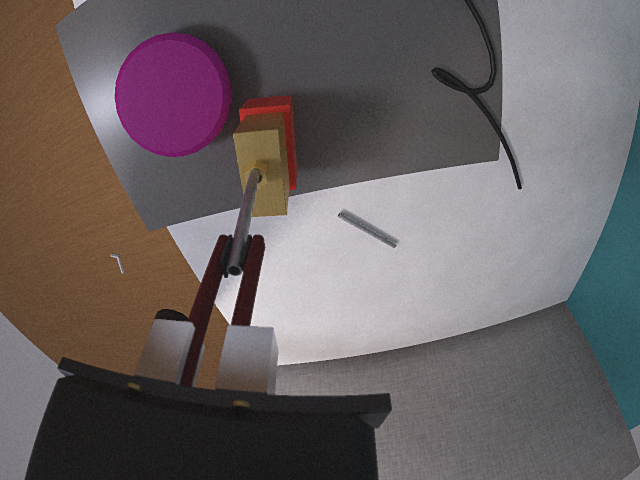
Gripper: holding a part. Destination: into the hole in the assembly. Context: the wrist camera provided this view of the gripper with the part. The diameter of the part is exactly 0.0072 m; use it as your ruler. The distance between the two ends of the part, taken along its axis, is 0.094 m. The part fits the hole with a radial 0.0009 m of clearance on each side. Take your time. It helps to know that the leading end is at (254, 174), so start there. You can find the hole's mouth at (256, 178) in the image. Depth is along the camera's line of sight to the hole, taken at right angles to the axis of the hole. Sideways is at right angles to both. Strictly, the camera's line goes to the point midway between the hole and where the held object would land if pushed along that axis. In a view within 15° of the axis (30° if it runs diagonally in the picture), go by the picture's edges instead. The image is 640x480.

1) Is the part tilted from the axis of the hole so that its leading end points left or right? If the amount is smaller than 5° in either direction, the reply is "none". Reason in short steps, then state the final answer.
Leading end at (254, 174)
50 mm back along its center line: (245, 213)
If it were straight, that would be at (241, 213)
The difference has a component of 3.5 px right
At about 1.79 px/mm, that's 3.5 / 1.79 = 2.0 mm
Its back end leans asin(2.0 / 50) = 2° that way, so its leading end points left
=> none

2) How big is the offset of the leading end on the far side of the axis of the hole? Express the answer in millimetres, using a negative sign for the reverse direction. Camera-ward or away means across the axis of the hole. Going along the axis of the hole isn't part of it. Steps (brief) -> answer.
Leading end at (254, 174), hole at (256, 178)
Gap along the axis ≈ 1.8 mm
Pushed straight in, it lands at (255, 172)
Its miss has a component of 5.0 px toward the camera
Scale that way ≈ 1.25 px/mm
Offset = 5.0 / 1.25 = 4.0 mm
=> -4.0
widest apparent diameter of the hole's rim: 13 px
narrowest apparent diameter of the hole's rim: 11 px
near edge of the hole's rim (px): (257, 173)
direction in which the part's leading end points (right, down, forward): [-0.08, -0.63, 0.77]
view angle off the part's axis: 27°
